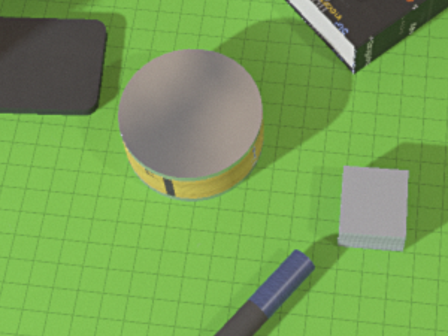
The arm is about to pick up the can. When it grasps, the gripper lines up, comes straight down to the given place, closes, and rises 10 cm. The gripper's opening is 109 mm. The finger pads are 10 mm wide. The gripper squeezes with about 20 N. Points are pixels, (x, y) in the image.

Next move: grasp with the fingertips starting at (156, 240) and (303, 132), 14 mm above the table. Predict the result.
A finger catches its edge, and pushes it aside.
